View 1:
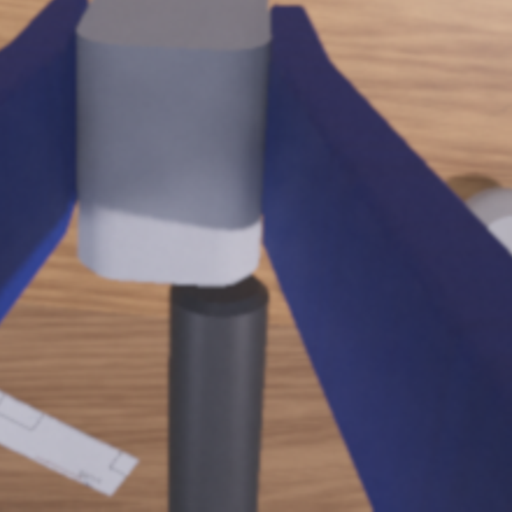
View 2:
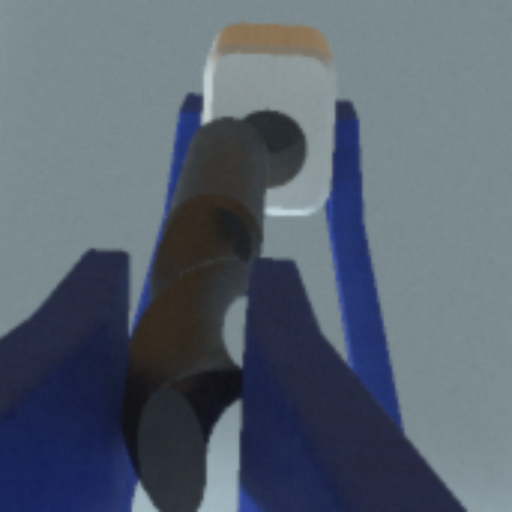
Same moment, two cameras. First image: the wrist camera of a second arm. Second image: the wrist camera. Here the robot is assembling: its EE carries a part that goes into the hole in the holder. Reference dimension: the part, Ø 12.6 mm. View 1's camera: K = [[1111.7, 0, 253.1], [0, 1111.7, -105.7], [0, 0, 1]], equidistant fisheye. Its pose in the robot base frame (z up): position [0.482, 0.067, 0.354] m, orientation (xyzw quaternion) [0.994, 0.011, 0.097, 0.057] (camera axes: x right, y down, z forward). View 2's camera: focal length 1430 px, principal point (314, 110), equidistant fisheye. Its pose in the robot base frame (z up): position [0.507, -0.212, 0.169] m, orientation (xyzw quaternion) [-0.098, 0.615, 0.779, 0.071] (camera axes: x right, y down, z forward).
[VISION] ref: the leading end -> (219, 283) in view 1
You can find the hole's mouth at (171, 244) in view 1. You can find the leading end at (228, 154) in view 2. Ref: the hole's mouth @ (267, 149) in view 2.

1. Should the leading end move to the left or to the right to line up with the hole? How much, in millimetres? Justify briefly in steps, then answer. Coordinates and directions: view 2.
Leading end at (228, 154), hole at (267, 149)
Gap along the axis ≈ 5.3 mm
Pushed straight in, it lands at (229, 148)
Its miss has a component of 38.1 px to the left
Scale that way ≈ 6.23 px/mm
Offset = 38.1 / 6.23 = 6.1 mm
Answer: right, 6.1 mm

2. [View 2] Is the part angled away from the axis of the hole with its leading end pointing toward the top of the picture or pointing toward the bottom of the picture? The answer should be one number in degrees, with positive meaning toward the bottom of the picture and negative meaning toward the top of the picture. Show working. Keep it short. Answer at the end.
Leading end at (228, 154)
50 mm back along its center line: (211, 245)
If it were straight, that would be at (213, 238)
The difference has a component of 7.0 px toward the bottom of the picture
At about 7.85 px/mm, that's 7.0 / 7.85 = 0.9 mm
Its tail end leans asin(0.9 / 50) = 1° that way, so its leading end points toward the top of the picture
Answer: -1
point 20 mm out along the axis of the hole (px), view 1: (168, 376)
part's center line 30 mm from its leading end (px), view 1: (213, 469)
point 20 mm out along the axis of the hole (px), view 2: (266, 176)
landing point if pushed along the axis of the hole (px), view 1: (221, 246)

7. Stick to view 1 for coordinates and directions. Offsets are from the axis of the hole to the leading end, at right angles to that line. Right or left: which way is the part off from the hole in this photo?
It's off to the right.

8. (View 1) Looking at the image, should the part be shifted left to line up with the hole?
Yes
